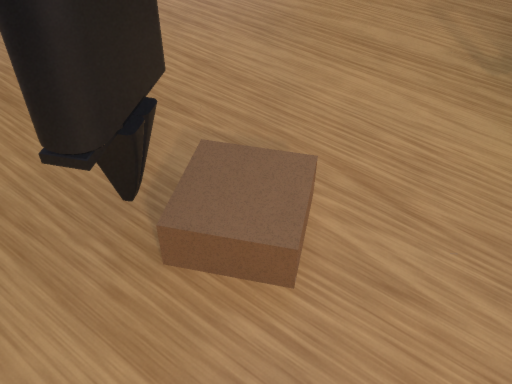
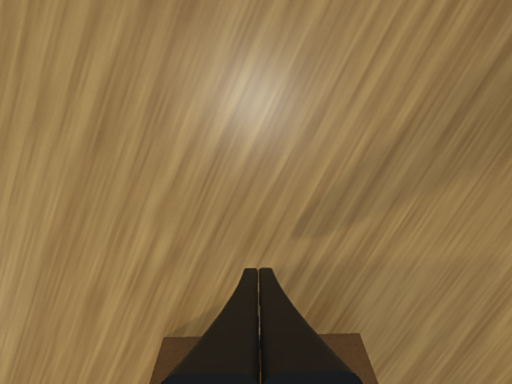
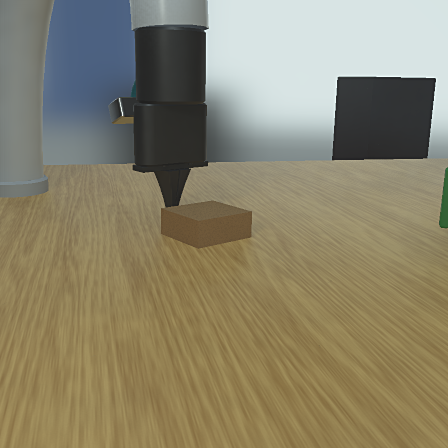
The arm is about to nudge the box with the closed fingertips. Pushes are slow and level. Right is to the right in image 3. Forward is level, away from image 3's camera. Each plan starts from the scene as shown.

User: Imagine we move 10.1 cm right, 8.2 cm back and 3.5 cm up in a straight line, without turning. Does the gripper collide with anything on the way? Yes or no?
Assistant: Yes

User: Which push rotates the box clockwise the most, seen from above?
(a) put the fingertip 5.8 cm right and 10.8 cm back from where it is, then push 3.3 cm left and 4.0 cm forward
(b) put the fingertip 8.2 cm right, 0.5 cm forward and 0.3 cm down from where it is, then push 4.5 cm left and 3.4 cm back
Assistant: (a)

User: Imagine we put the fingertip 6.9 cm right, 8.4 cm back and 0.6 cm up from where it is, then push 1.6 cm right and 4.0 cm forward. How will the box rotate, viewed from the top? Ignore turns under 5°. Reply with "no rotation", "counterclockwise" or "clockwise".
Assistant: counterclockwise

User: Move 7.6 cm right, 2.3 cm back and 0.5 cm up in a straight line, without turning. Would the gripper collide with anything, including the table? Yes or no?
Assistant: Yes

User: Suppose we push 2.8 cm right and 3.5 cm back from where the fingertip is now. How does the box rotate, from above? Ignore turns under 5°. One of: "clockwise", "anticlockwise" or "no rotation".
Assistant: no rotation

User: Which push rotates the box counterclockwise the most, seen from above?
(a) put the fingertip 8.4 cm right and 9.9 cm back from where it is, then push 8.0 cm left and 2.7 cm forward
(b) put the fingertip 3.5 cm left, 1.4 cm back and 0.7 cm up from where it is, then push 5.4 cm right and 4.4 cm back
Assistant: (b)
